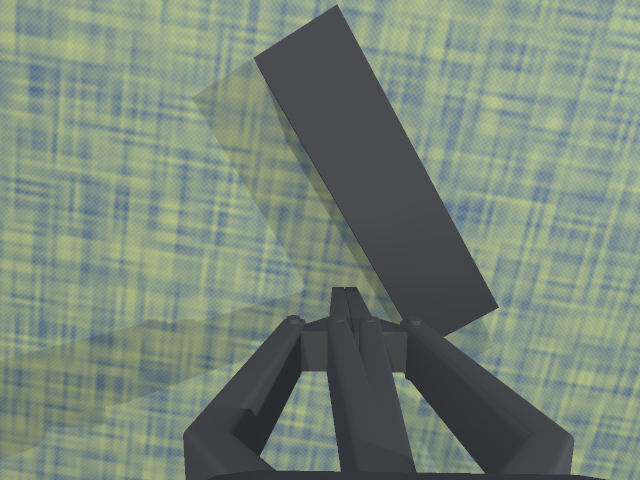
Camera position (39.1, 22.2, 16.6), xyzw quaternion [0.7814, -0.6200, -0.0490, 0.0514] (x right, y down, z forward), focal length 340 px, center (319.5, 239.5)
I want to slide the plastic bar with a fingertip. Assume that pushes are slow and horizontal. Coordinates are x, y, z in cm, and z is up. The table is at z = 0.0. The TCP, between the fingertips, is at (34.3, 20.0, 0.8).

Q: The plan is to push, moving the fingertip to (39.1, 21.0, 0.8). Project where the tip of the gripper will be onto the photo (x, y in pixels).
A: (349, 197)

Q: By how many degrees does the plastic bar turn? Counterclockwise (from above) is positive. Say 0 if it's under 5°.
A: 0

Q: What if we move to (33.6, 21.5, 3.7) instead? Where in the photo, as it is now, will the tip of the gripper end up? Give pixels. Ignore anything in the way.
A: (308, 330)
